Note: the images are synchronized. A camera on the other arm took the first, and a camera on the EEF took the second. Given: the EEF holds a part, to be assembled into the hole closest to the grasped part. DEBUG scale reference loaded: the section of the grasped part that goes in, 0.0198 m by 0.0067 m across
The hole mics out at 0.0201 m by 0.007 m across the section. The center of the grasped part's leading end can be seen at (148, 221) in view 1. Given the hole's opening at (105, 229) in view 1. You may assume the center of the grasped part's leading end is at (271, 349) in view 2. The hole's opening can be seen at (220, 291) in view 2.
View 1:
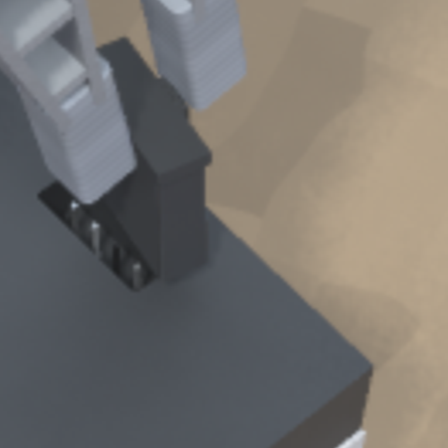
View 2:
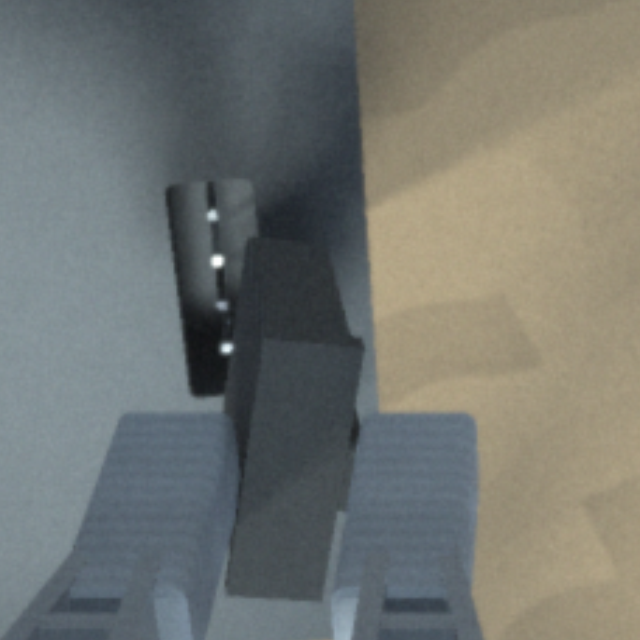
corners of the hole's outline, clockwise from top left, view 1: (34, 195), (75, 166), (176, 264), (135, 294)
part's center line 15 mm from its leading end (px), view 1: (143, 143)
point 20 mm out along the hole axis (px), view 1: (101, 136)
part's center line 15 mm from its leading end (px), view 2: (286, 431)
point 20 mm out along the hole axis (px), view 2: (227, 418)
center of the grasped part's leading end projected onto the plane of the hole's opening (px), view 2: (269, 332)
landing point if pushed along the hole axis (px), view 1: (148, 234)
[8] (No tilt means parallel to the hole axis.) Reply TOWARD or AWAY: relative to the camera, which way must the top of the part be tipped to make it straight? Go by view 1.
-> TOWARD
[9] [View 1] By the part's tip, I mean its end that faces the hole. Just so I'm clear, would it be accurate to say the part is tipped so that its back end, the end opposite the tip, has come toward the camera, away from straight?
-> No
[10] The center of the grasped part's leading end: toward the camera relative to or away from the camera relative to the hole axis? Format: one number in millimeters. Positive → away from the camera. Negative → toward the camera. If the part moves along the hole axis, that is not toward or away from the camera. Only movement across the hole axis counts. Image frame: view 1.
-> -1
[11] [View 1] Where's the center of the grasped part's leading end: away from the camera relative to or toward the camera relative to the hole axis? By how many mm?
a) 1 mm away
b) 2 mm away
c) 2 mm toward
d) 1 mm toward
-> d
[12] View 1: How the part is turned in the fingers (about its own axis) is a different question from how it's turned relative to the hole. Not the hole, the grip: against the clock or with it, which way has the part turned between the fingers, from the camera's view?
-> with
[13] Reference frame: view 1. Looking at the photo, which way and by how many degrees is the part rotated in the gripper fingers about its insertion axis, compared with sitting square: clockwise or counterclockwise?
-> clockwise, 12°
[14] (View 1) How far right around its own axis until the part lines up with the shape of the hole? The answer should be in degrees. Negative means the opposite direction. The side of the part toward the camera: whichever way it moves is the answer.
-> 13
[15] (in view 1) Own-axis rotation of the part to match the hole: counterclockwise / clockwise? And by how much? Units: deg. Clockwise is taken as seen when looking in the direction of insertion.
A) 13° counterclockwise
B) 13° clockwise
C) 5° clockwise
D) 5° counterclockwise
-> A
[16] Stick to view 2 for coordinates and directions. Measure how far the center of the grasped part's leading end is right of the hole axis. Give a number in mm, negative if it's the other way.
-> 4
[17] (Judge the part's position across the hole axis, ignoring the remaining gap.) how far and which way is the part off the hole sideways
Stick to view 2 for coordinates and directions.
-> 4 mm right
